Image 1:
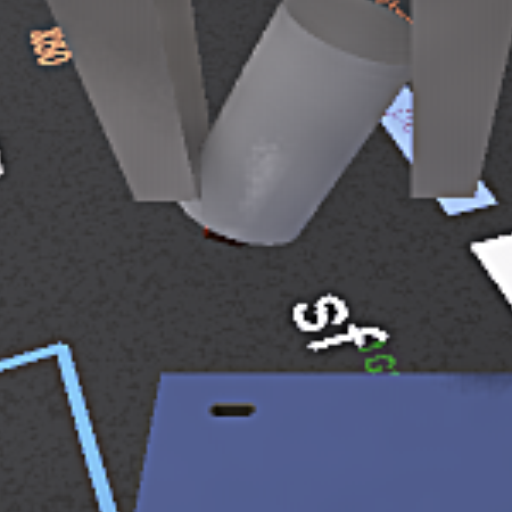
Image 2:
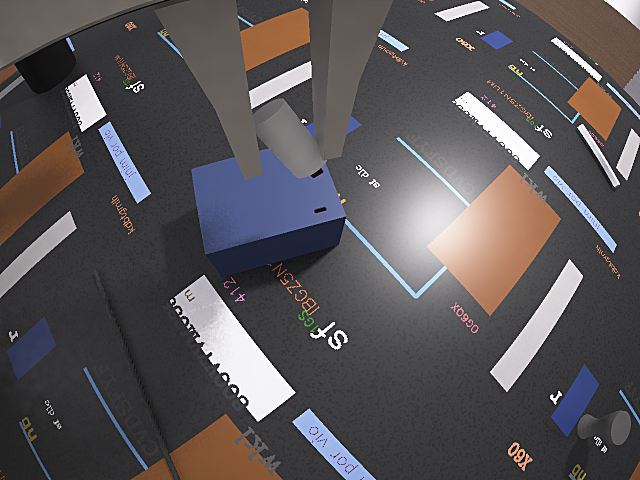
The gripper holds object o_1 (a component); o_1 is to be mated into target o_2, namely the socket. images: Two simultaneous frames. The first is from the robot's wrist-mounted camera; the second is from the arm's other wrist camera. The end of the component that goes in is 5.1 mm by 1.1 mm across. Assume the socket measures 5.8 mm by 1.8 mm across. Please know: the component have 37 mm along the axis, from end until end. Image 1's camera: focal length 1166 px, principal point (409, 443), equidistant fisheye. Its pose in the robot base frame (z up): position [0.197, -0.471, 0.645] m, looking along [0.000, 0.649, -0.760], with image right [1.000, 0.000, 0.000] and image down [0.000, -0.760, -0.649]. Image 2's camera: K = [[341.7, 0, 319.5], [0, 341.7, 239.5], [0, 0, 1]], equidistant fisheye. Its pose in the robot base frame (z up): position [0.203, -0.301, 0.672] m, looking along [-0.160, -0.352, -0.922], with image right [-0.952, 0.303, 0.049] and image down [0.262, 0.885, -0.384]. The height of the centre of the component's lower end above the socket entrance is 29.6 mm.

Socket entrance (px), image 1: (232, 409)
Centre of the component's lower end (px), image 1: (222, 239)
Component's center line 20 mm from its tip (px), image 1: (288, 133)
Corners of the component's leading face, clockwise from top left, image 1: (202, 229), (243, 241), (242, 248), (201, 237)
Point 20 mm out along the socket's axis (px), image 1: (214, 297)
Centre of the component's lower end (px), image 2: (318, 174)
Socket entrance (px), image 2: (320, 209)
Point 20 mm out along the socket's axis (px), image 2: (322, 187)
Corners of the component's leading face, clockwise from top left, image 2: (312, 177), (323, 170), (324, 172), (313, 178)
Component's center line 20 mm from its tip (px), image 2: (292, 143)
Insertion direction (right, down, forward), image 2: [-0.05, 0.38, 0.92]
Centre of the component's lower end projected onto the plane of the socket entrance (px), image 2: (315, 209)
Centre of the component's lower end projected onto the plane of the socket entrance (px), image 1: (248, 413)

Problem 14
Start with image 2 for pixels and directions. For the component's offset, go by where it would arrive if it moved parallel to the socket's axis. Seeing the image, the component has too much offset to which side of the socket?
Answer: The left

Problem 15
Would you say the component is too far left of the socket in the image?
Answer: Yes

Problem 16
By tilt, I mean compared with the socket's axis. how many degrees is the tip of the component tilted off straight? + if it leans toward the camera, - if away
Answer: +2°

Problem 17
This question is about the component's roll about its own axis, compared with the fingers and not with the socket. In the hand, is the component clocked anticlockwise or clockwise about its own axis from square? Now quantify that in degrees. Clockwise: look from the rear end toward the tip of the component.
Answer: 1° clockwise

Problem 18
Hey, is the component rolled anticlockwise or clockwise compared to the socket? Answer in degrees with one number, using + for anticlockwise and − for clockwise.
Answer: 3

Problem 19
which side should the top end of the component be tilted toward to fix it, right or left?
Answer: right

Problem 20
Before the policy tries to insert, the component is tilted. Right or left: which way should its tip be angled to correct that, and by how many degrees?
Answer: Left, 30 degrees

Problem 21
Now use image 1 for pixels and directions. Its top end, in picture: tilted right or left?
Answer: right

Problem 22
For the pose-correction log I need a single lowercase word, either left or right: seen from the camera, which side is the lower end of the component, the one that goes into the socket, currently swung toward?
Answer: left
